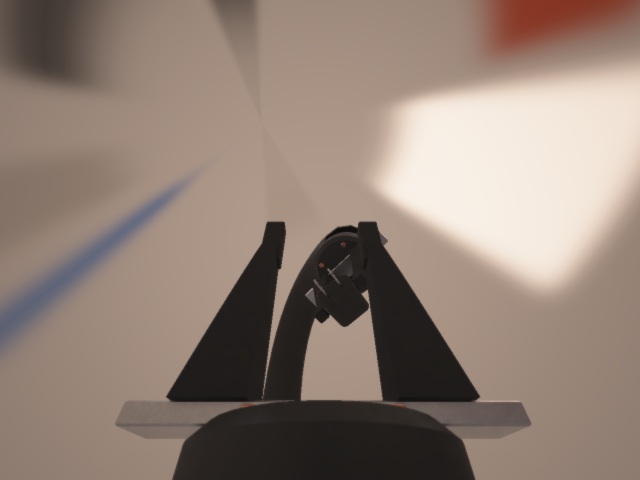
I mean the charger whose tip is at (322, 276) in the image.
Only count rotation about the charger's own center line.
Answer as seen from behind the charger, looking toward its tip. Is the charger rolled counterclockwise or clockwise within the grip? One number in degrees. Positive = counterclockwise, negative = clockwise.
-8
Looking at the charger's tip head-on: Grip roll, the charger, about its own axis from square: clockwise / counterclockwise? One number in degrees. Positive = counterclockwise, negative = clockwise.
8
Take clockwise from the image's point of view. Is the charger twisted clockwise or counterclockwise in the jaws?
counterclockwise
